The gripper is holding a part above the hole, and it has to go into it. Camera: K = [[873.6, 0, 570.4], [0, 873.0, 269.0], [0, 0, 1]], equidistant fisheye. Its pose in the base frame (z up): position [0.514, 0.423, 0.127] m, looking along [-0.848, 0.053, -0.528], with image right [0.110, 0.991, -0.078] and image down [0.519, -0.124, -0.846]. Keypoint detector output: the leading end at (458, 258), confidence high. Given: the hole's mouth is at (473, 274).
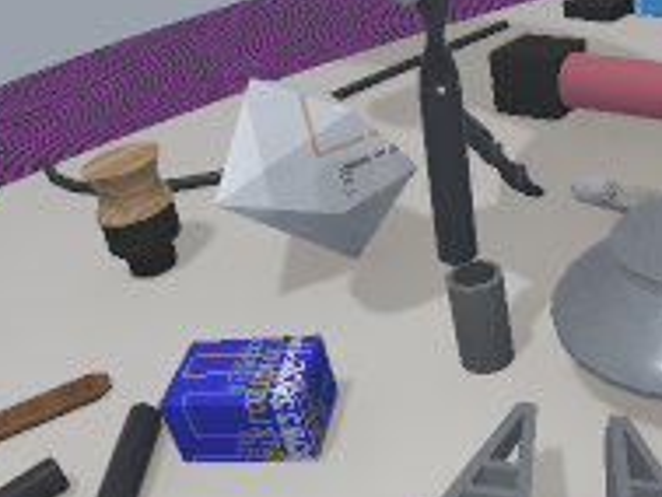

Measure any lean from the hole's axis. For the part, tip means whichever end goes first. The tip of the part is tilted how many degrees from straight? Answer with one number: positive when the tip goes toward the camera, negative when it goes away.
+8.4°
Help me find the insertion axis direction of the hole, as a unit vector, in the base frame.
[0.00, 0.00, -1.00]
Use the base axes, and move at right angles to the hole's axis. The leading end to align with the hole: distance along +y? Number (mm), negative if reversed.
+2.6
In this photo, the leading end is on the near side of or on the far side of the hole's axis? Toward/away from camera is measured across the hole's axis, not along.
Near side
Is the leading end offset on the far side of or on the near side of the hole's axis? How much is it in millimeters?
Near side, 3.5 mm
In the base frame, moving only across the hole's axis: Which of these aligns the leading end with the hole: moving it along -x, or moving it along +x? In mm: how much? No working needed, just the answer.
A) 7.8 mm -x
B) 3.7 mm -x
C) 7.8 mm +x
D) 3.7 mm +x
B
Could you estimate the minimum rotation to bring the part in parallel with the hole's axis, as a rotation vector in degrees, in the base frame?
[2, 9, 0]
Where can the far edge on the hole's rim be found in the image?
(471, 262)
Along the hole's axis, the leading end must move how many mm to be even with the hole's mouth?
6.8 mm
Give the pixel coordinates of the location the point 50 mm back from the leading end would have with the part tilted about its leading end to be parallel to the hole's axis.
(425, 49)
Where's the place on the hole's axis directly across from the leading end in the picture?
(469, 249)
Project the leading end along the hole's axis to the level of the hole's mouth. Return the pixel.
(462, 283)
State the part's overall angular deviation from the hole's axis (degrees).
8.8°
